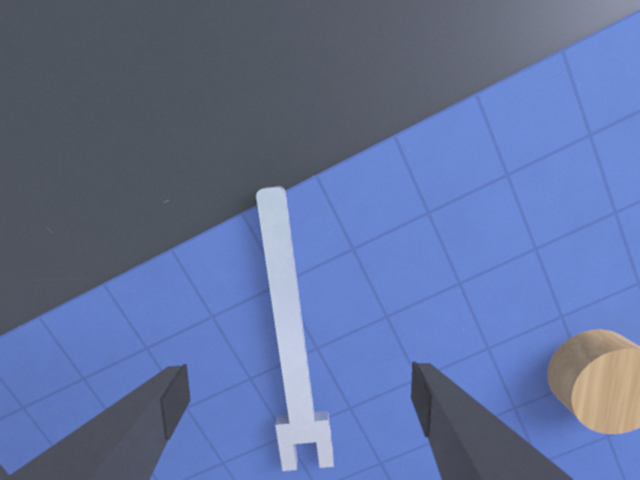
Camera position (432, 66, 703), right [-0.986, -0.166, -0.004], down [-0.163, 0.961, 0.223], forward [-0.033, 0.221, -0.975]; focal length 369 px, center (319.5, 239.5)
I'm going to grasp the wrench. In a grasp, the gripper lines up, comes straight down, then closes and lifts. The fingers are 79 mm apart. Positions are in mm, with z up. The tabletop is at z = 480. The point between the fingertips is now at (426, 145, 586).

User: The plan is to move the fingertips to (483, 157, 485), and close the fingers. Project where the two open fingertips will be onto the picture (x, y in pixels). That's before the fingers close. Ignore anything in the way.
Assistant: (153, 289) and (279, 287)

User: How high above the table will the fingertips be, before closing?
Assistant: 5 mm

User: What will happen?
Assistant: A finger hits the wrench on the way in.

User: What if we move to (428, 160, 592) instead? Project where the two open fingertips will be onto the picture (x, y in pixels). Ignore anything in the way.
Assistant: (172, 430) and (399, 428)

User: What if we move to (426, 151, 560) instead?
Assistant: (209, 358) and (393, 356)
